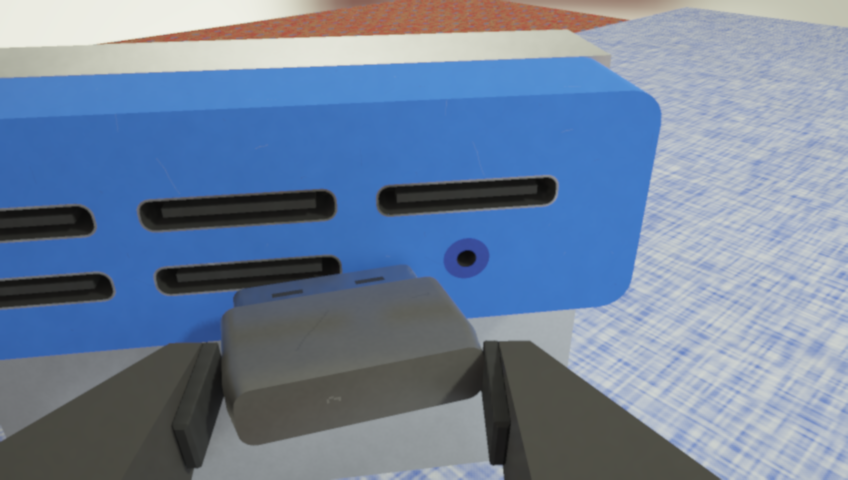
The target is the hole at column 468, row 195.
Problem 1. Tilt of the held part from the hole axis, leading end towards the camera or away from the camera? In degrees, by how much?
6° away
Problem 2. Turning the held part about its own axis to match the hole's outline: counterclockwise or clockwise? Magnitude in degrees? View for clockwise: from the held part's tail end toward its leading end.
0°
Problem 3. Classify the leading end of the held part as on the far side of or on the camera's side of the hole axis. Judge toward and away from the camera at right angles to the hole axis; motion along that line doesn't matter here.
far side
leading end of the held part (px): (326, 288)
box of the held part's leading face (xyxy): [233, 265, 412, 313]
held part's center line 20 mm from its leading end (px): (347, 344)
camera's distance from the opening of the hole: 11.4 cm
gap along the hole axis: 4 mm
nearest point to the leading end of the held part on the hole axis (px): (473, 205)
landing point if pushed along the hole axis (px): (325, 276)
